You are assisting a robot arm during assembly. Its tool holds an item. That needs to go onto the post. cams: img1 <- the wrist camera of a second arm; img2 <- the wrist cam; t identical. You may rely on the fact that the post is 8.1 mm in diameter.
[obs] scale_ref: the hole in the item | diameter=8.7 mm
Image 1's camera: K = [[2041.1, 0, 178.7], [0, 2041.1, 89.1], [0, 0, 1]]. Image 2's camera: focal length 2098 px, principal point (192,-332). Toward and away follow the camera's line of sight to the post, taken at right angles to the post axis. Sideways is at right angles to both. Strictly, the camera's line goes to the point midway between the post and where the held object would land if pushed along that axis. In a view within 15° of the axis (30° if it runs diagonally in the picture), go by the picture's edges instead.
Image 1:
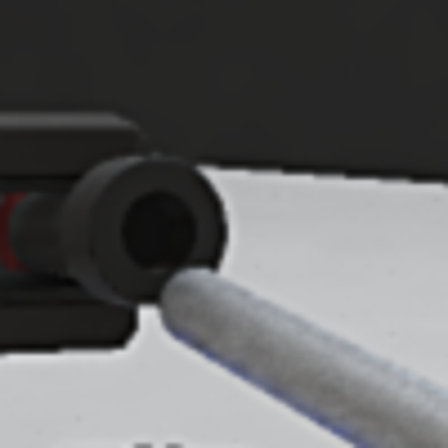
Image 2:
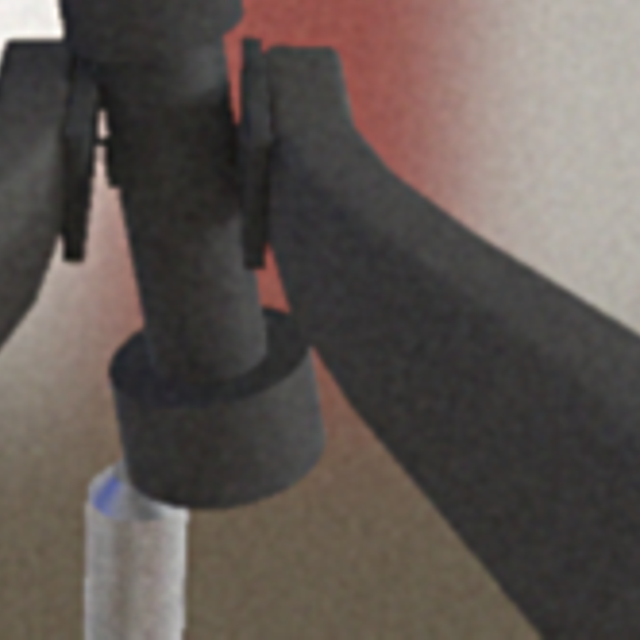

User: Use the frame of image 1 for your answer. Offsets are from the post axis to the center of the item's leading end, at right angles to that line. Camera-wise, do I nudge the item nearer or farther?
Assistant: farther

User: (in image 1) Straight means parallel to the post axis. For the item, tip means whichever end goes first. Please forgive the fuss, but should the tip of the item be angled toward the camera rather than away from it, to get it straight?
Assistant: No

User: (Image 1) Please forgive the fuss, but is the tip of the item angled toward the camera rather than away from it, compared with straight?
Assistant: Yes

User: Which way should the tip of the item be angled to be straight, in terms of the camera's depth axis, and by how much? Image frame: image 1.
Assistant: Away from the camera, 6°

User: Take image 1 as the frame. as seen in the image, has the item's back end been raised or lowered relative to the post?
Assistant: it's been lowered.

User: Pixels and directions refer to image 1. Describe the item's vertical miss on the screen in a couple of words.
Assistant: Too far up
